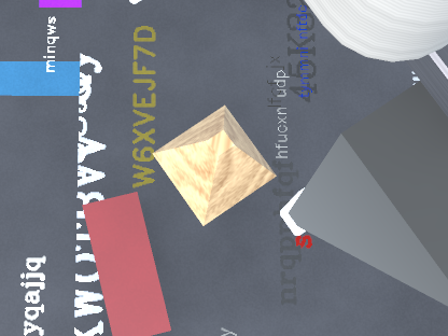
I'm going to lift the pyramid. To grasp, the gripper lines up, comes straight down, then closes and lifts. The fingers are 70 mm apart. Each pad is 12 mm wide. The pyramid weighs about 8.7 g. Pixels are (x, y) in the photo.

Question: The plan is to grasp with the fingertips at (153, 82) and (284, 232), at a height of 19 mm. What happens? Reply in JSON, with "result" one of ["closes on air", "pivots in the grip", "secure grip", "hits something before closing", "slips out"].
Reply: {"result": "secure grip"}
